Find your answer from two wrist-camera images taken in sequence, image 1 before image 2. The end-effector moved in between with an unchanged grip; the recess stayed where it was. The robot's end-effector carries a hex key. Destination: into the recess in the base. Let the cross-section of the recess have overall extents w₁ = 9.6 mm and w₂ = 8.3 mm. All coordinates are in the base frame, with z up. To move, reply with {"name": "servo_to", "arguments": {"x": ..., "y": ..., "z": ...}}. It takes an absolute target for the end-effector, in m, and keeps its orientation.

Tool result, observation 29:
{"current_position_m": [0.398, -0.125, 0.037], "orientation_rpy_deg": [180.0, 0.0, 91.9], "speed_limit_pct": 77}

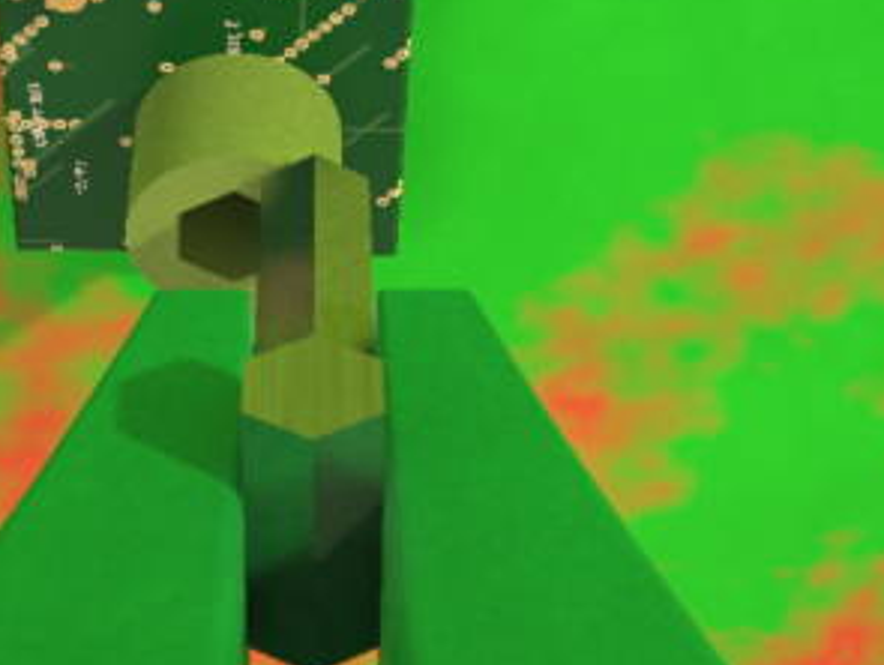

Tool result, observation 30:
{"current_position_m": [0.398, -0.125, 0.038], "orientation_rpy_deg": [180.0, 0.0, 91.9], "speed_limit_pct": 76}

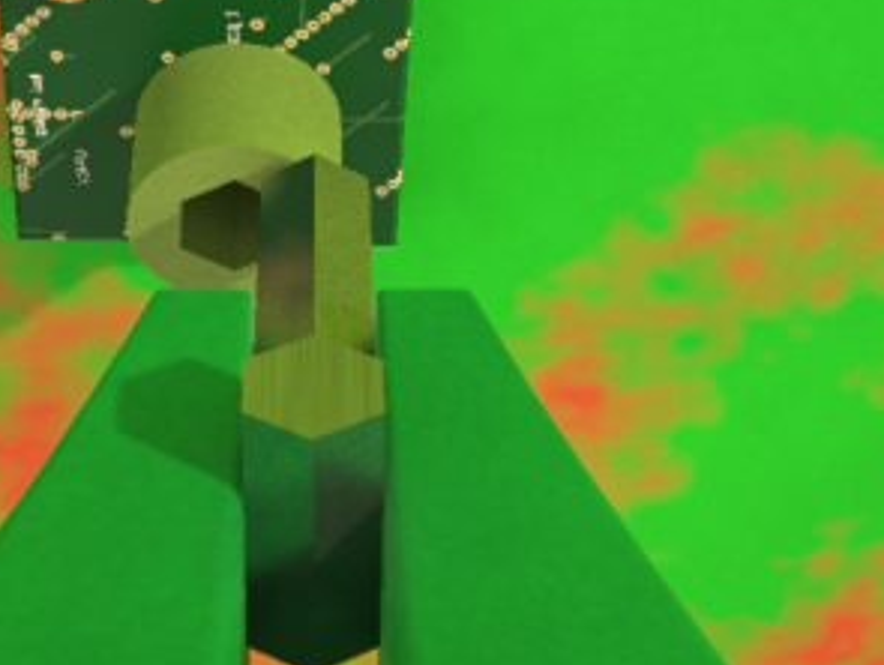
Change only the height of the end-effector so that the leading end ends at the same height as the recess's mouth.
{"name": "servo_to", "arguments": {"x": 0.398, "y": -0.125, "z": 0.036}}
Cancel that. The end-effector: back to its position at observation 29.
{"name": "servo_to", "arguments": {"x": 0.398, "y": -0.125, "z": 0.037}}
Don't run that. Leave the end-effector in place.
{"name": "servo_to", "arguments": {"x": 0.398, "y": -0.125, "z": 0.038}}
